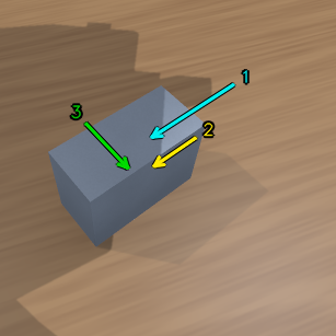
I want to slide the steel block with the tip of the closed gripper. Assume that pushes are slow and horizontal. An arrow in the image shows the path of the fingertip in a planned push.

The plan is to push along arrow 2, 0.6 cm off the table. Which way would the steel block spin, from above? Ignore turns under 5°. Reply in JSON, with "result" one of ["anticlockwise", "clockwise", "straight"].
{"result": "straight"}

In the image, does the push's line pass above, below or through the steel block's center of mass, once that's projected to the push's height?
Through it

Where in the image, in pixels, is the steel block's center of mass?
[128, 166]
